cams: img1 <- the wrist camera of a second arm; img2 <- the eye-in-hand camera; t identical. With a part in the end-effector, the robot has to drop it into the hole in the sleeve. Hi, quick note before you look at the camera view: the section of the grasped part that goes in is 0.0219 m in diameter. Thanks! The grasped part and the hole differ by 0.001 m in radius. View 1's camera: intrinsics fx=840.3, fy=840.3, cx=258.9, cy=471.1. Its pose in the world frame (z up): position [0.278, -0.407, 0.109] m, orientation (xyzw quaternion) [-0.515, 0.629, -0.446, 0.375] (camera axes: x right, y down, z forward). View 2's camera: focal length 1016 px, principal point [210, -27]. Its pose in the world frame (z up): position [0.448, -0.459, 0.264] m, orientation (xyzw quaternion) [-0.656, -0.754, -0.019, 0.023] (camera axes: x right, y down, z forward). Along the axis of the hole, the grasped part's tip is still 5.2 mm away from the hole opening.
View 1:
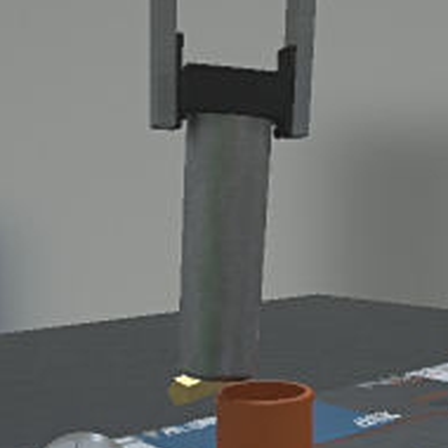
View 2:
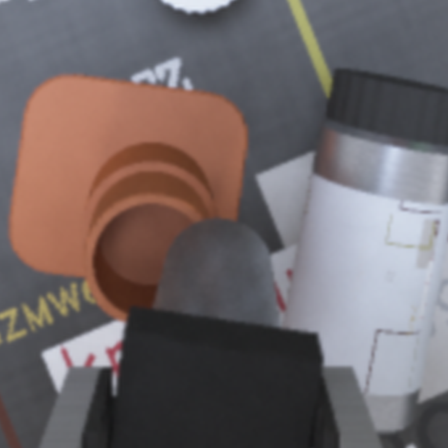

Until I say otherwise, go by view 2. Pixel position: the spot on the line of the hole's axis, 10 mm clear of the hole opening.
[150, 275]

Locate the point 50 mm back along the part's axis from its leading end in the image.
[213, 366]

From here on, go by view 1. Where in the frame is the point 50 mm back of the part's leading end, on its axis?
[226, 185]

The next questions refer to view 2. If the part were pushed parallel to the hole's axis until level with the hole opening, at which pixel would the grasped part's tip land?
[216, 262]

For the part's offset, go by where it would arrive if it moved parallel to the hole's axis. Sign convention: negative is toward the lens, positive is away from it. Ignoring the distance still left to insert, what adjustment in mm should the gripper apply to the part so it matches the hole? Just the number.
-2.1

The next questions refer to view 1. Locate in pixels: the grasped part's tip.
[216, 376]

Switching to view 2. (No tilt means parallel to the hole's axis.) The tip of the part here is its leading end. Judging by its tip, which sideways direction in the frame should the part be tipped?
Left

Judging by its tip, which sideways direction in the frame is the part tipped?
Right

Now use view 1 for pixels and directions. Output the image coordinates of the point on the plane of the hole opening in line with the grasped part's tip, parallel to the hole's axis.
[217, 394]

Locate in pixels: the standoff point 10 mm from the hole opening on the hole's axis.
[263, 355]

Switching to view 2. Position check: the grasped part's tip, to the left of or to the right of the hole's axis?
Right

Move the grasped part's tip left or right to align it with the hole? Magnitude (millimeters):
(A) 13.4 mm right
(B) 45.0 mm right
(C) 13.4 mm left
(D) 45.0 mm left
C

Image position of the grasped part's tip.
[218, 269]

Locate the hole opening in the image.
[150, 261]

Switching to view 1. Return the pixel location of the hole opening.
[263, 390]

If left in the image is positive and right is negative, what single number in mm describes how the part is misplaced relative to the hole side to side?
+13.1 mm

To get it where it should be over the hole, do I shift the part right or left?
right

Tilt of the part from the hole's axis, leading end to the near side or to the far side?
Near side

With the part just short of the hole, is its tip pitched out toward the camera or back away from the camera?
Out toward the camera
